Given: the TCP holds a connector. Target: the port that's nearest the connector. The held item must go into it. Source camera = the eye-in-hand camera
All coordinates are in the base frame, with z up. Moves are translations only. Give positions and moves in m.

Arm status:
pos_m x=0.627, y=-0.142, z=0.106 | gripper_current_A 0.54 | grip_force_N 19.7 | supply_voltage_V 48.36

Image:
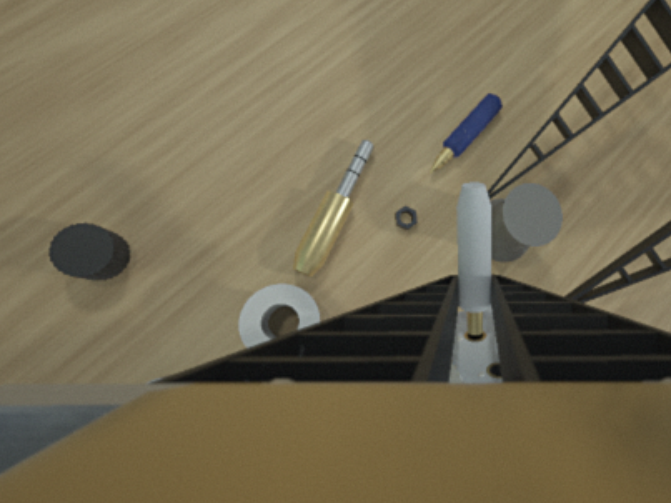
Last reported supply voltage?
48.36 V
